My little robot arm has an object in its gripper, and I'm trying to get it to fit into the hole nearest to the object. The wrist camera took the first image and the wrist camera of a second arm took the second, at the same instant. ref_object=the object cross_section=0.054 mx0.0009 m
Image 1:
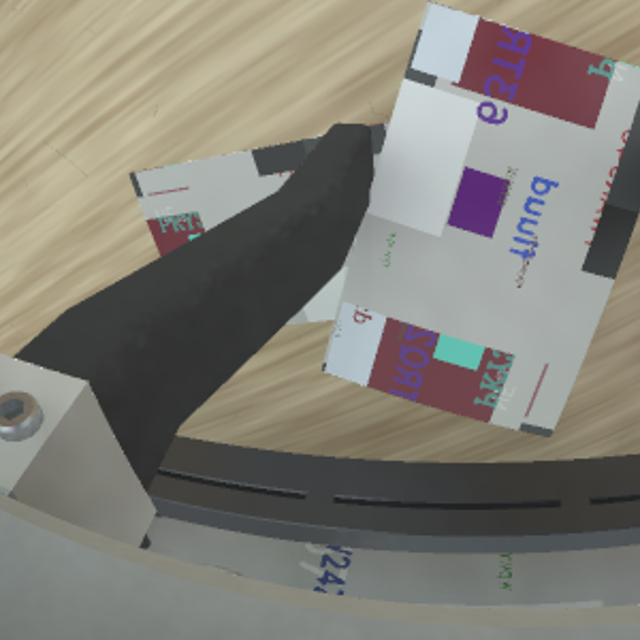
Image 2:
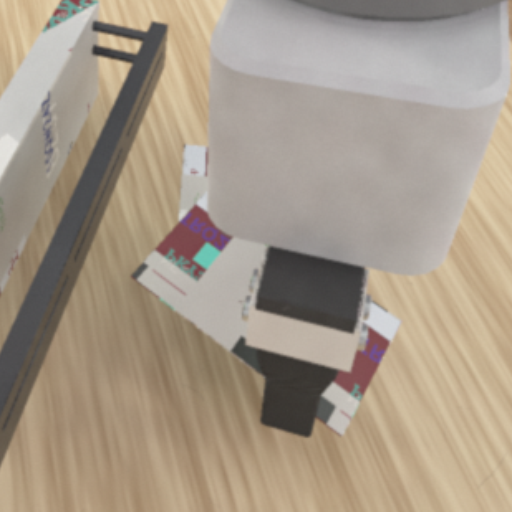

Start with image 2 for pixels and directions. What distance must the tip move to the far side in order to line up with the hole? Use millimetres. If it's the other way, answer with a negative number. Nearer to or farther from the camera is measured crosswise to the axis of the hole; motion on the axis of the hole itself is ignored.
-4.9
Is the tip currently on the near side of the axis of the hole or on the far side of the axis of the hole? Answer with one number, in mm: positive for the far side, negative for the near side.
4.9
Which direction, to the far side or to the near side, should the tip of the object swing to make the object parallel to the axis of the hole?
Near side
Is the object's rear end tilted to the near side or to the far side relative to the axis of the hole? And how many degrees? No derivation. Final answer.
Near side, 5°
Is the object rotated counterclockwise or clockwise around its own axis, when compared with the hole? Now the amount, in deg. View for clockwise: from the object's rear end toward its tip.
Clockwise, 2°
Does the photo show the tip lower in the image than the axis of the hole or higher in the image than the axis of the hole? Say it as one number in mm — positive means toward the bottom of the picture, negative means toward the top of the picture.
3.7
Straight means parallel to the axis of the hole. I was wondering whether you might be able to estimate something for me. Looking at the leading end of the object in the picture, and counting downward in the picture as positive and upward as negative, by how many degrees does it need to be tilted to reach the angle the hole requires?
+21°
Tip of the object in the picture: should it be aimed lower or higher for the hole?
lower
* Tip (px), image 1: (435, 407)
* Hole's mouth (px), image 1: (444, 505)
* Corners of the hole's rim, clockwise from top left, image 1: (336, 496), (557, 500), (558, 505), (335, 501)
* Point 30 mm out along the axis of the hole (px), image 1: (432, 421)
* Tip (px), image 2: (172, 229)
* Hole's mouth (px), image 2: (99, 200)
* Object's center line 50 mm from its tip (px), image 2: (285, 311)
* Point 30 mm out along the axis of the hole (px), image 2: (177, 220)
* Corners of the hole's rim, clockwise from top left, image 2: (121, 148), (121, 151), (75, 259), (75, 256)
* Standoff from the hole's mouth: 28.6 mm
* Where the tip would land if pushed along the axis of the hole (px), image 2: (99, 210)
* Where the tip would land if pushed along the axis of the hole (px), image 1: (446, 487)
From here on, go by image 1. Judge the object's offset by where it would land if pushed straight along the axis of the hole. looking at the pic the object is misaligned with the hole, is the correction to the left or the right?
to the left
